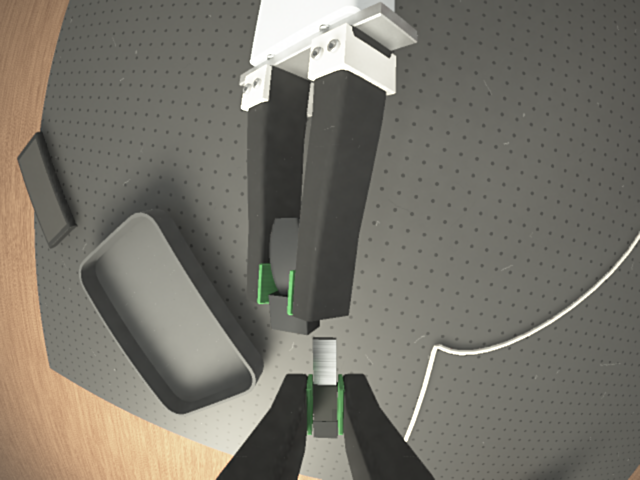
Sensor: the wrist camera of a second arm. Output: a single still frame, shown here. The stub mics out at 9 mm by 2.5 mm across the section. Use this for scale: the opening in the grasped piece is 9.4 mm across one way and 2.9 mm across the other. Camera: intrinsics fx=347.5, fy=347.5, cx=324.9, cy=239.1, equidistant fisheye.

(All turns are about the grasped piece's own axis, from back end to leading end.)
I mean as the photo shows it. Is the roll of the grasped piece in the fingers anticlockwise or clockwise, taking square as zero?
anticlockwise
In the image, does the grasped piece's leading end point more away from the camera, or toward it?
away
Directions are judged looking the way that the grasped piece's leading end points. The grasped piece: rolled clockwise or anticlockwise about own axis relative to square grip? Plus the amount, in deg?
anticlockwise, 21°
